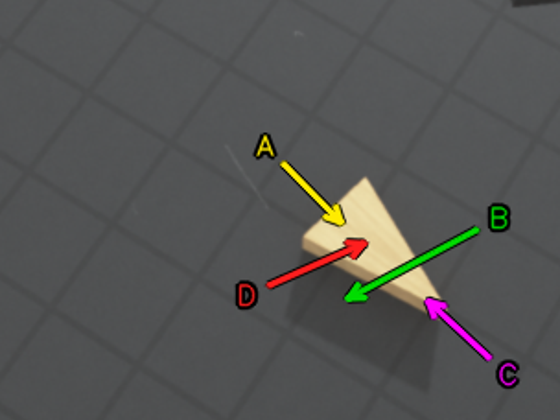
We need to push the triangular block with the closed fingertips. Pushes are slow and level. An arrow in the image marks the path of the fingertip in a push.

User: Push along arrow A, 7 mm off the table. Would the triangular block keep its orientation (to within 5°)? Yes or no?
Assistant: Yes
